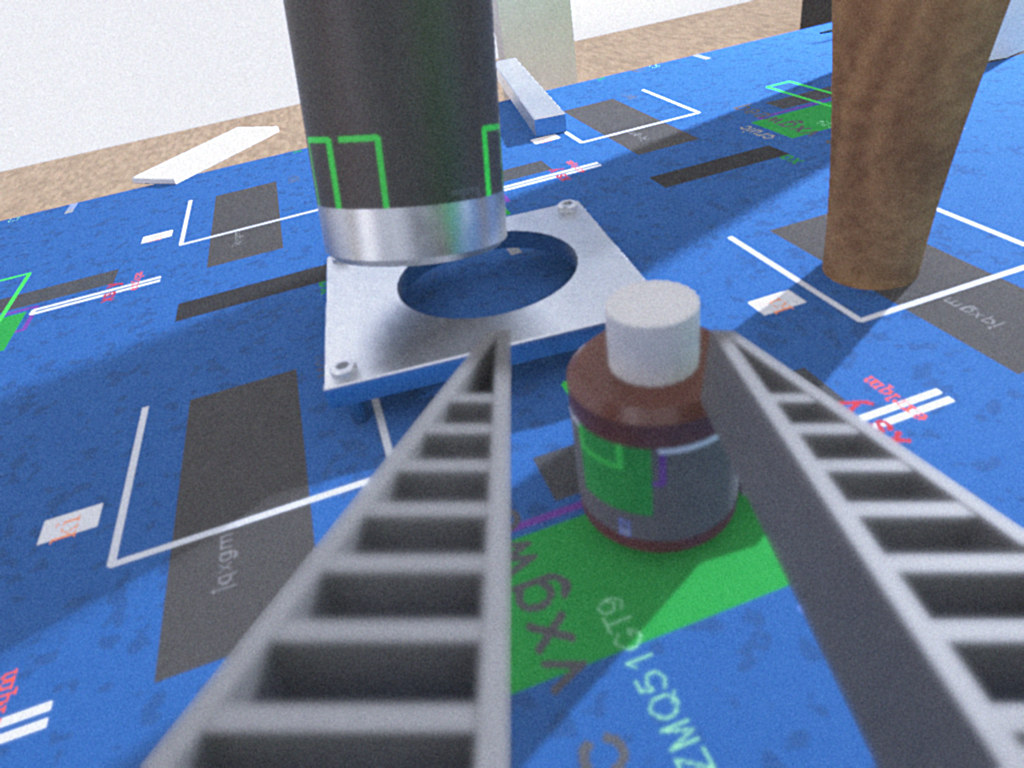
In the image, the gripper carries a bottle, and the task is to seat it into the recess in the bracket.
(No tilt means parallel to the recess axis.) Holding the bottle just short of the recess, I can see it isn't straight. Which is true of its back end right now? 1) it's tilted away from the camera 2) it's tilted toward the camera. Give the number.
1
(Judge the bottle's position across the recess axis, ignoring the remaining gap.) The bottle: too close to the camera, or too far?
Too close
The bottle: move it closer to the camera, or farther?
Farther
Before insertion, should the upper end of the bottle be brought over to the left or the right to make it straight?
left
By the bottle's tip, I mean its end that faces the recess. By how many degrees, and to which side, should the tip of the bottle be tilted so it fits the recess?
7° to the right
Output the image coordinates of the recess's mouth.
(486, 270)
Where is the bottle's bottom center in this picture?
(417, 247)
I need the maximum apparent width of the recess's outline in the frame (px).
183 px
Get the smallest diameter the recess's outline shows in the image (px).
83 px
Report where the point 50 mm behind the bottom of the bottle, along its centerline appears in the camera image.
(395, 48)
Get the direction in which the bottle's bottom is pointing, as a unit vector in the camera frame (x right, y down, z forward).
[0.06, 0.92, 0.39]
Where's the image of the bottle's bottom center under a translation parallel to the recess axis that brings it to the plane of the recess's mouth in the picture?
(430, 297)
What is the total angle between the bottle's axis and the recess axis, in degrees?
14 deg
